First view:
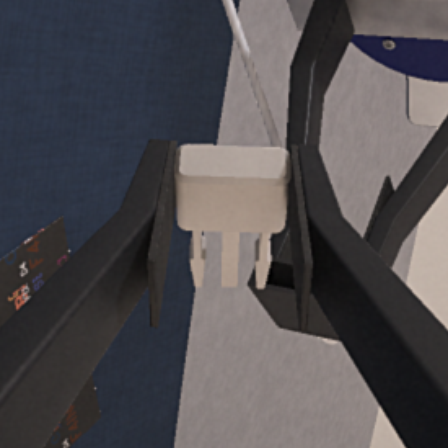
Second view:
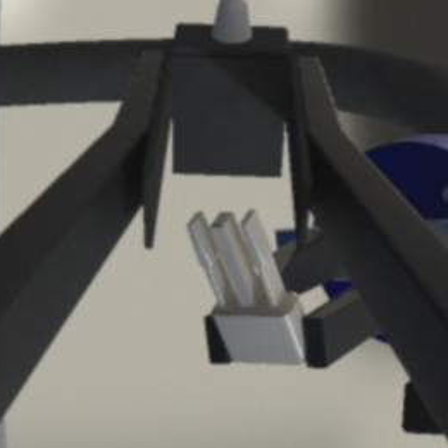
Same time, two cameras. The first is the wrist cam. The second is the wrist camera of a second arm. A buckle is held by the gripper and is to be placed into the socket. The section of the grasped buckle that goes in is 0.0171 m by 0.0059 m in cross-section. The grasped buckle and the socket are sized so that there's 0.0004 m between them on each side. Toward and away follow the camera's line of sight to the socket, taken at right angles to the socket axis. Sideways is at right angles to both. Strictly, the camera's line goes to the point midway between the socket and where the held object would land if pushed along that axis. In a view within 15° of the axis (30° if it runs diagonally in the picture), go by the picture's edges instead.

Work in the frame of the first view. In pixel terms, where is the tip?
(229, 276)
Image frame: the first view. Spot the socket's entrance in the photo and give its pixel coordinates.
(288, 276)
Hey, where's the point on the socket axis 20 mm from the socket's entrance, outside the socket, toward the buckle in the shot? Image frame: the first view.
(263, 236)
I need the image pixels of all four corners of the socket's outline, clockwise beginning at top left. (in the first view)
(262, 258), (325, 270), (316, 294), (253, 281)
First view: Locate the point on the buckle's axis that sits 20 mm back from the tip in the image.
(230, 227)
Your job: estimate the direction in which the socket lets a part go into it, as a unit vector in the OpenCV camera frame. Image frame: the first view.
[0.28, 0.64, 0.71]
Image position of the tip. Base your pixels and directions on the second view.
(220, 217)
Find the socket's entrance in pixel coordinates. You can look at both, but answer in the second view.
(227, 162)
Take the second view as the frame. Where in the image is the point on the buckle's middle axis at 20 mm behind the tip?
(247, 287)
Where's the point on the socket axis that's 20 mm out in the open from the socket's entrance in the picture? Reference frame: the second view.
(225, 241)
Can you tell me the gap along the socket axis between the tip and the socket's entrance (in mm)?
25.0 mm
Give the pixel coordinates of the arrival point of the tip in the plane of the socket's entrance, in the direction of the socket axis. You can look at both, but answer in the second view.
(222, 123)
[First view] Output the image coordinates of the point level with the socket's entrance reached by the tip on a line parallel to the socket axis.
(265, 323)
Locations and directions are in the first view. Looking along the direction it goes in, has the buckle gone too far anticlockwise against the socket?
Yes
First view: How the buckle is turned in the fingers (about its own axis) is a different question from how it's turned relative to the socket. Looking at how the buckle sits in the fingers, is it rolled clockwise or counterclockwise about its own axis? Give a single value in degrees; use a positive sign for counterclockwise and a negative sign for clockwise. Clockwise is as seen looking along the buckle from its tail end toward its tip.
0.0
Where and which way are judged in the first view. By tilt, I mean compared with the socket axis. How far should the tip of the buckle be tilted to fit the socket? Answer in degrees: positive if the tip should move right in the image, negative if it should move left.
+18.4°
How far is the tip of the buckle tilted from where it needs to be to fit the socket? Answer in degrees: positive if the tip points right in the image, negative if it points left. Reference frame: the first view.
-18.4°
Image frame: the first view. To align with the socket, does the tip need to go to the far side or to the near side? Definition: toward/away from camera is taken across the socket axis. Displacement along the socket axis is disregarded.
far side
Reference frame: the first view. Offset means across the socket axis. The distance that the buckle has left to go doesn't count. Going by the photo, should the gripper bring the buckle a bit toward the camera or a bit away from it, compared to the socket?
A bit away from the camera, 7.8 mm.
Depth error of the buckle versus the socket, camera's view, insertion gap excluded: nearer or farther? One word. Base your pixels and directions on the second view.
farther
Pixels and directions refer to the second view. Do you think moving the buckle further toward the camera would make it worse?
No
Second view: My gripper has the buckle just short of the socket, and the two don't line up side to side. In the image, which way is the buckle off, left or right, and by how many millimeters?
Left, 1.1 mm
